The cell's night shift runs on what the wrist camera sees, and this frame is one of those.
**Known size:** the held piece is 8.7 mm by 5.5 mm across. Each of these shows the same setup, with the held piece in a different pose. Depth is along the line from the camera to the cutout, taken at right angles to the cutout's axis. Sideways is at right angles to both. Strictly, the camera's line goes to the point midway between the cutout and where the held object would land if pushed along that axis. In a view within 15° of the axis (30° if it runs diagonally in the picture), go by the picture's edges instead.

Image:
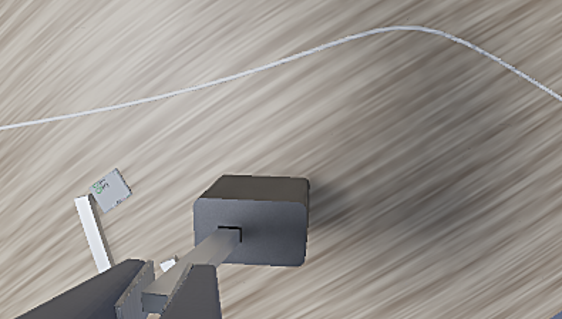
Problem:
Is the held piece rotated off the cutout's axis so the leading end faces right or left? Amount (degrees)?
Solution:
5.1° right
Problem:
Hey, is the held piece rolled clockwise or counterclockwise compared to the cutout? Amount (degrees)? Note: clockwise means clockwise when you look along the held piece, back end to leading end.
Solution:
0.2° clockwise
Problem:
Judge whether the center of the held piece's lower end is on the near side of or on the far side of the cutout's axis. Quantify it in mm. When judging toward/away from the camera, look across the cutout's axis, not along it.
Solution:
0 mm
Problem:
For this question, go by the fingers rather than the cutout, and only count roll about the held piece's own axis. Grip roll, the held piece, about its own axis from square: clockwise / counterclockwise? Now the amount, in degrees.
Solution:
0.3° clockwise
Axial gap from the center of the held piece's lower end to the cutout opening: 2 mm

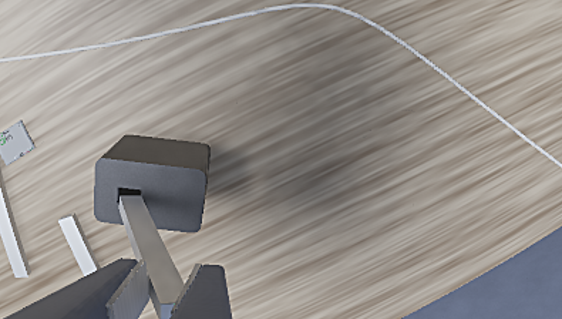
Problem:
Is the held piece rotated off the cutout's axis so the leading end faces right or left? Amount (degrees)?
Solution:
19.8° left
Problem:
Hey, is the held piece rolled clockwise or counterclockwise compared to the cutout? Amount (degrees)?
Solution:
0.9° clockwise
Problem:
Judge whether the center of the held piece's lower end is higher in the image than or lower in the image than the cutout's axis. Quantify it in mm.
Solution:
0 mm
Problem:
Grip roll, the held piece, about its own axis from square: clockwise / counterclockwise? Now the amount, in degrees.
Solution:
9.8° clockwise
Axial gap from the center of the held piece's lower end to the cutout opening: 6 mm

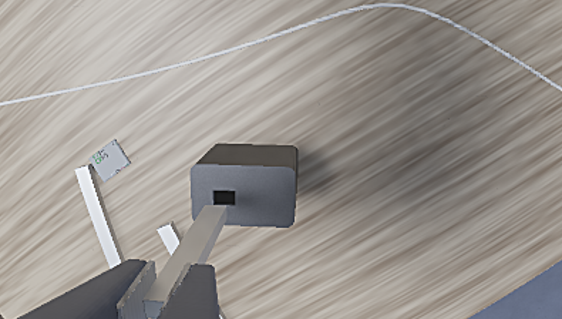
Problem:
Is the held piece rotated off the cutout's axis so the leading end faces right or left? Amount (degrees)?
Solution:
0.0°
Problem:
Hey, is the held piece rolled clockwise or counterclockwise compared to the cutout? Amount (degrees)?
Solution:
0.0°
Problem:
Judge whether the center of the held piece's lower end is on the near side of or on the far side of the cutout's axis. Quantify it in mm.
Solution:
0 mm
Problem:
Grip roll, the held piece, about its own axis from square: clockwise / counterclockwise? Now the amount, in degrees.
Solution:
0.0°
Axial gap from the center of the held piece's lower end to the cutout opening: 18 mm

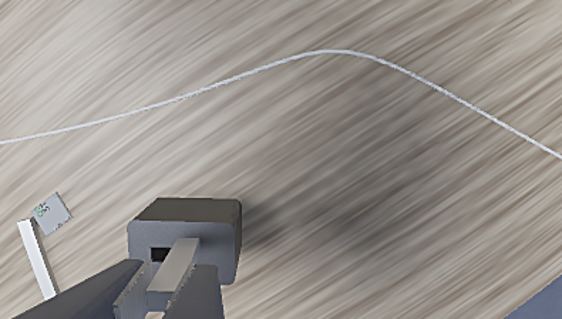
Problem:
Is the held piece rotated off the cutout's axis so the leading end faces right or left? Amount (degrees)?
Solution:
5.3° left
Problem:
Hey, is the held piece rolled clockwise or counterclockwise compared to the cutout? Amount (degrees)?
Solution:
0.0°
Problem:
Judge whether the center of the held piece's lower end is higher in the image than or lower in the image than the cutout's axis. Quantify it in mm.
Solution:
6 mm higher
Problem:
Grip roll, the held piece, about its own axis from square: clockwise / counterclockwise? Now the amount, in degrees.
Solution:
1.1° counterclockwise
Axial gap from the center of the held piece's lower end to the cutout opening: 3 mm

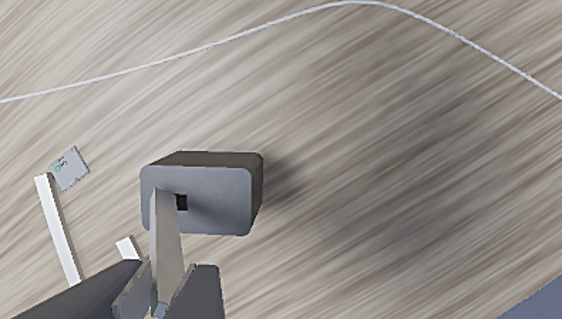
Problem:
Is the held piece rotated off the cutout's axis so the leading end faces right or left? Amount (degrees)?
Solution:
17.7° left
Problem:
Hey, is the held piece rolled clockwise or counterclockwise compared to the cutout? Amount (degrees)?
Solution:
25.6° clockwise
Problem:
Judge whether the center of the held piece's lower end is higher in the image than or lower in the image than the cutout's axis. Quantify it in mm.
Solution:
3 mm higher
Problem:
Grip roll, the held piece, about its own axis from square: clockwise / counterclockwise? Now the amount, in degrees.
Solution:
27.3° clockwise
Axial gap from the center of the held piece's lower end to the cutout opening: 3 mm

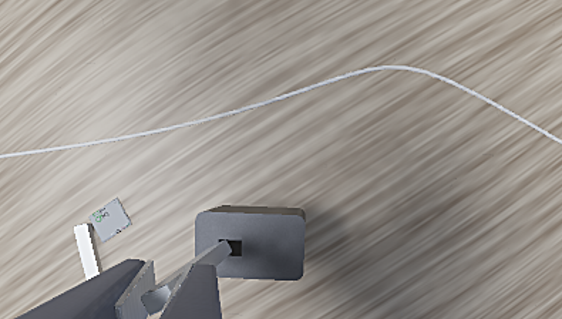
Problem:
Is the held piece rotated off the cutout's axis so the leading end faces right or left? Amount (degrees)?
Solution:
1.3° right
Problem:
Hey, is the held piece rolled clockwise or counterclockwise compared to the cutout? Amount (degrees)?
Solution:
28.7° counterclockwise
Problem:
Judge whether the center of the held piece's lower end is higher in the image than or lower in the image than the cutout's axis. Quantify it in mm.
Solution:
0 mm
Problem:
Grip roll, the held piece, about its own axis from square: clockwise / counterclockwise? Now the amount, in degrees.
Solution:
28.8° counterclockwise
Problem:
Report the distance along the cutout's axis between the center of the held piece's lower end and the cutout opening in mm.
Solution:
Hard to tell from nearly end-on: roughly 1 to 21 mm. A side view would settle it.

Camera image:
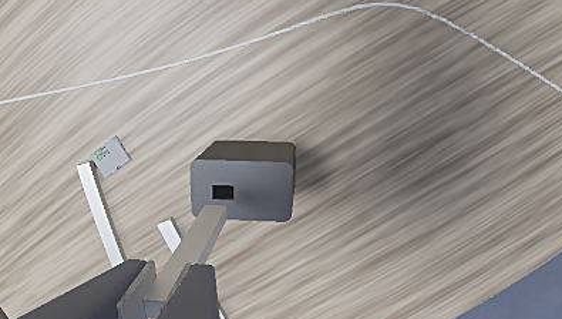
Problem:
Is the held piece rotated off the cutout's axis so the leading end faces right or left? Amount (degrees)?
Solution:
0.0°
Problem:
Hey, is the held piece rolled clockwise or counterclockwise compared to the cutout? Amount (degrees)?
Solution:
0.0°
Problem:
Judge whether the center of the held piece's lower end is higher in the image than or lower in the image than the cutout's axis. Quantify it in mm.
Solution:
1 mm lower
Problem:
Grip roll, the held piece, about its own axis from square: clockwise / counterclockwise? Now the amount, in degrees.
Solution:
0.0°
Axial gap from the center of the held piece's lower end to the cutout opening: 23 mm
